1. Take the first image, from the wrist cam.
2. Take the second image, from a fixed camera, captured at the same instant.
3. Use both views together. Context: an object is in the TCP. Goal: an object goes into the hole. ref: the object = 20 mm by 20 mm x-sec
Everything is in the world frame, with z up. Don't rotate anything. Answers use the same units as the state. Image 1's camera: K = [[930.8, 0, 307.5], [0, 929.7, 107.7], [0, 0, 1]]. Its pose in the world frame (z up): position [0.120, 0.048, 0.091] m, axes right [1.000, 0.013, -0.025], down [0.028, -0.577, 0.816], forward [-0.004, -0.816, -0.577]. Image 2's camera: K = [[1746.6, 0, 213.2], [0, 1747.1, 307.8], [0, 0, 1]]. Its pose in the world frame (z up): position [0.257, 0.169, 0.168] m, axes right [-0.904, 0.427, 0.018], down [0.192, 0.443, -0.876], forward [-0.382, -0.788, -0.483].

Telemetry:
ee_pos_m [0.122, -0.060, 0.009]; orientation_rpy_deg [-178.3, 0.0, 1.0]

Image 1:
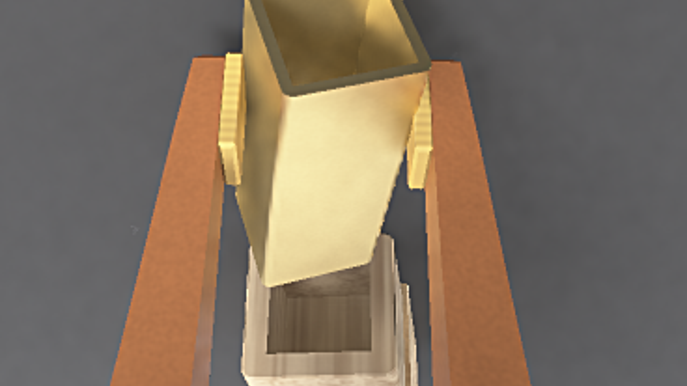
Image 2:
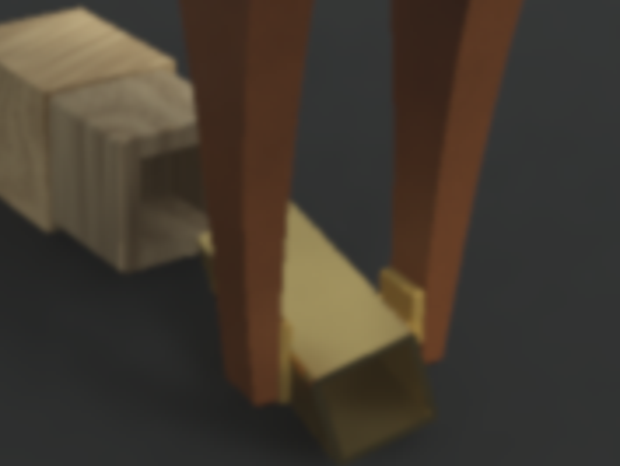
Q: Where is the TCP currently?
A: [0.122, -0.060, 0.009]
